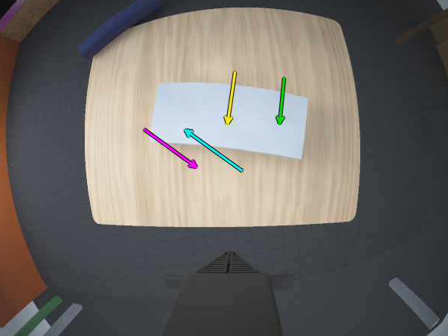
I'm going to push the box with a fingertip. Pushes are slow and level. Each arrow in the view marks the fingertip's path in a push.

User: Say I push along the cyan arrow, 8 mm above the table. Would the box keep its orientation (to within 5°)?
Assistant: No
